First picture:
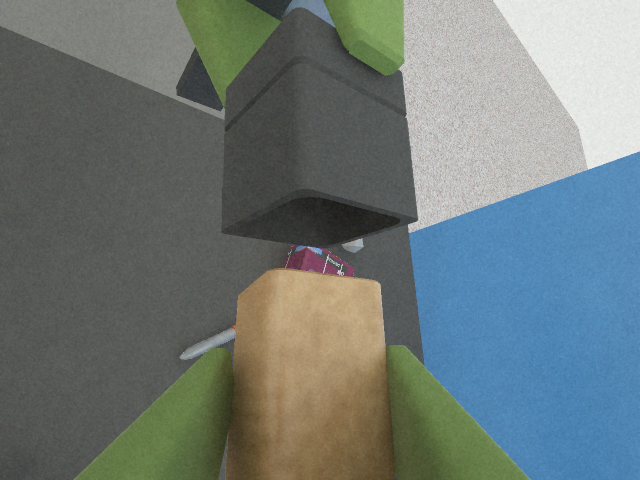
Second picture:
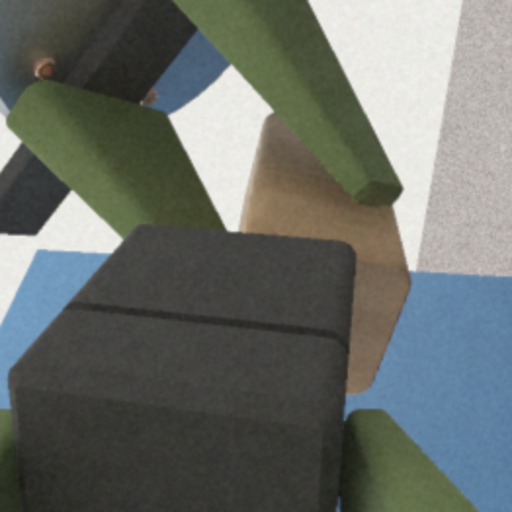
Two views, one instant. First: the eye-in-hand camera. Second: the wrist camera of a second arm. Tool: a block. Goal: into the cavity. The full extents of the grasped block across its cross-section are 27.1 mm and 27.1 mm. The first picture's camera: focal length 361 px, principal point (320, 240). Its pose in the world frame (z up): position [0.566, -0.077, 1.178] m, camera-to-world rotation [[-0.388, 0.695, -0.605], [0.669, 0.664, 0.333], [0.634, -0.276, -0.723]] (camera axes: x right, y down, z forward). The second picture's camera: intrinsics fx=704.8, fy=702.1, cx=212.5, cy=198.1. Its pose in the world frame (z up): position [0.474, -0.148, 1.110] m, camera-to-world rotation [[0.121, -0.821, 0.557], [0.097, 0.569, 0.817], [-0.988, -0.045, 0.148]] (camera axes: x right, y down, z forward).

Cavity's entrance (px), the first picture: (317, 226)
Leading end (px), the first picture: (306, 289)
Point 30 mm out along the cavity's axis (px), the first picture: (322, 371)
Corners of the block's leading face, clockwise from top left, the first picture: (237, 296), (272, 266), (383, 281), (329, 304)
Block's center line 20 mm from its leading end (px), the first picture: (306, 379)
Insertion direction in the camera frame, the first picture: [-0.04, -0.97, 0.25]
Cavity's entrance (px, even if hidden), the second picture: (238, 333)
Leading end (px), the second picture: (309, 320)
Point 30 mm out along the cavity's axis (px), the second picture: (268, 251)
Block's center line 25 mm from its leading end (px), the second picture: (309, 244)
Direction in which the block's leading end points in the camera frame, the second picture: [-0.12, 0.43, -0.89]
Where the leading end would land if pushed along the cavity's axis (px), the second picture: (301, 362)
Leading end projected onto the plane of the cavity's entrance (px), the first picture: (304, 238)
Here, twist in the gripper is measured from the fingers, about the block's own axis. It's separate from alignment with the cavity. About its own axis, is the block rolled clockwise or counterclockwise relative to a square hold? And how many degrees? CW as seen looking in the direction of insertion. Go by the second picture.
27 deg clockwise
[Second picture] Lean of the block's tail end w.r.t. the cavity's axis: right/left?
Left
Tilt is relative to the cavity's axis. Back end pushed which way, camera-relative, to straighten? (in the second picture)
Away from the camera.
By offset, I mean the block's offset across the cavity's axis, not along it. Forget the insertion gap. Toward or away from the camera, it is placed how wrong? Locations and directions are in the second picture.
Too far away from the camera
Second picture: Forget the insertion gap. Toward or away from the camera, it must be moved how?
Toward the camera
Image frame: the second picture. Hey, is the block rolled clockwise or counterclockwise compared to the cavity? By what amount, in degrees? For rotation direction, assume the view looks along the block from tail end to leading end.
13 deg counterclockwise
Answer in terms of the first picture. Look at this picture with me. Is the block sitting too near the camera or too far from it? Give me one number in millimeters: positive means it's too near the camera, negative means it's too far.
-9.6 mm
